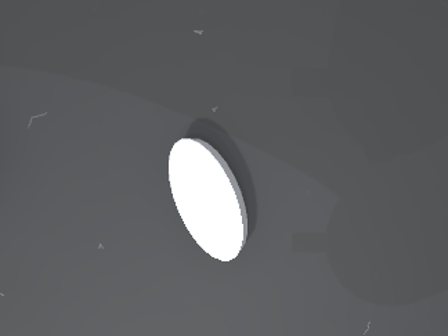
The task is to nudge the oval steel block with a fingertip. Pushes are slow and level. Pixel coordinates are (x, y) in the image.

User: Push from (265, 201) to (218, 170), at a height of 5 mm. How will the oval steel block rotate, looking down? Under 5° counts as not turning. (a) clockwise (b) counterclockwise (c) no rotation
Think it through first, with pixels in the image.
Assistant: In the image, it goes mostly left.
The center of mass is at (210, 201).
The push's line passes above the center of mass.
Pushing left, above the center of mass, turns it counterclockwise.
Answer: b
